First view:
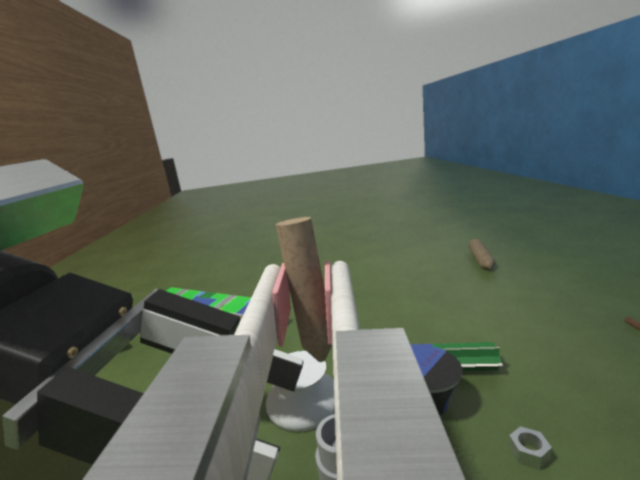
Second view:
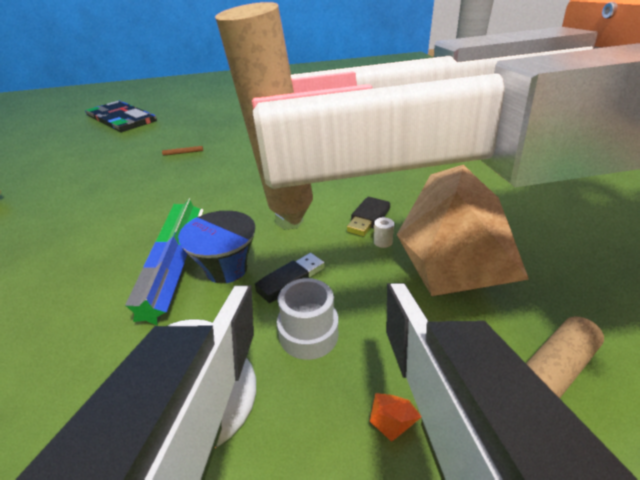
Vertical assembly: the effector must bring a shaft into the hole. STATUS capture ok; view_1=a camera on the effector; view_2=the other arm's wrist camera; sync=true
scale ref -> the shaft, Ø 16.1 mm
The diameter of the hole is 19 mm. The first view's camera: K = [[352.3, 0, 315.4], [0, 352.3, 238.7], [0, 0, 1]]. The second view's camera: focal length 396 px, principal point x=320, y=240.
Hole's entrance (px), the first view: x=339, y=431
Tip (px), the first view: x=321, y=360
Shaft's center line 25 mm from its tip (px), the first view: x=311, y=312
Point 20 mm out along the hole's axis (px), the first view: x=334, y=400
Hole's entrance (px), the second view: x=305, y=296
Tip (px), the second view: x=295, y=221
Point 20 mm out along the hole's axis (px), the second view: x=303, y=261
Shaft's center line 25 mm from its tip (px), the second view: x=281, y=161
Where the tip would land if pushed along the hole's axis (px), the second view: x=302, y=303
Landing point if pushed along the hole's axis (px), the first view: x=331, y=428

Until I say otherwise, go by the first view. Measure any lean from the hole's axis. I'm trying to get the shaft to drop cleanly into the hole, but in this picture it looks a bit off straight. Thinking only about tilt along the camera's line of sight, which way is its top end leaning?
Away from the camera

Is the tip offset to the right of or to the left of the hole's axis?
Left

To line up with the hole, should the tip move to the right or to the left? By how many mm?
Right, 3.5 mm

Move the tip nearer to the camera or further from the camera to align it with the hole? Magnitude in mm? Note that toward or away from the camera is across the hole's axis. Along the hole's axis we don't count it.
Nearer, 2.2 mm

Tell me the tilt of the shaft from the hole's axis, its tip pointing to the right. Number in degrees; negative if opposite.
+3

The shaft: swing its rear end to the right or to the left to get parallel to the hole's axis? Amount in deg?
Right, 3 degrees
